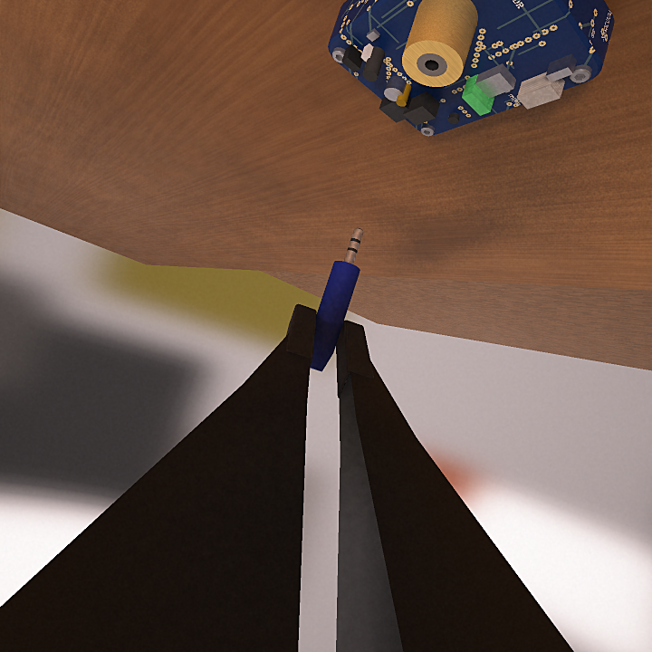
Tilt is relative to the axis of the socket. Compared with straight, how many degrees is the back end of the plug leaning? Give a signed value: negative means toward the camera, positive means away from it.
-3°
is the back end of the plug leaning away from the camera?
no
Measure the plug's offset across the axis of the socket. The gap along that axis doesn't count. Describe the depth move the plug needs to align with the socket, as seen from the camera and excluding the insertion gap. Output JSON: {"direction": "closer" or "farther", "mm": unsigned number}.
{"direction": "closer", "mm": 32.5}
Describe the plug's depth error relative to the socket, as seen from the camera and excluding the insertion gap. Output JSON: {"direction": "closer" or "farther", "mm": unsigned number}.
{"direction": "farther", "mm": 32.5}
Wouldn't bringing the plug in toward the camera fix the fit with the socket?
Yes
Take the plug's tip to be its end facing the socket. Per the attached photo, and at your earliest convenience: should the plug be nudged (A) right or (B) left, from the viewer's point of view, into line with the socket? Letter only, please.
A
